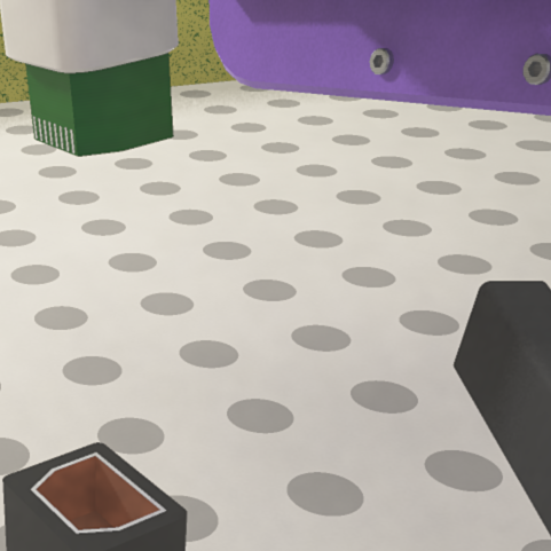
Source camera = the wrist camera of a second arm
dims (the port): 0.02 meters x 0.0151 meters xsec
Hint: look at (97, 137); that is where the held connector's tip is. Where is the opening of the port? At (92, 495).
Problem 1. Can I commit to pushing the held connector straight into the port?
No. Tilt the held connector's tail end 5° to the right, pivoting on its tip. Roll it 4° anticlockwise, as seen from its tail end. Move the held connector 1.0 mm to the left and 4.8 mm toward the viewer. Then push it straight in.

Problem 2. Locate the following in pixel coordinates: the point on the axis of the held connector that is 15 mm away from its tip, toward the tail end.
(88, 38)

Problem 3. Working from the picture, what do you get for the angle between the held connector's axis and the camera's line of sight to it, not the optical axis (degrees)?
75°

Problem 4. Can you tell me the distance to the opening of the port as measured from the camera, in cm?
18.4 cm

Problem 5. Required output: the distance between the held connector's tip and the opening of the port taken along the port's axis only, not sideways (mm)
63.9 mm

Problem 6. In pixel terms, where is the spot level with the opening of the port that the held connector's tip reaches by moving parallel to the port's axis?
(97, 479)

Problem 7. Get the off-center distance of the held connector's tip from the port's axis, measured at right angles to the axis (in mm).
4.9 mm

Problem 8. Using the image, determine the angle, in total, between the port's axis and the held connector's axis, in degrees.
5°
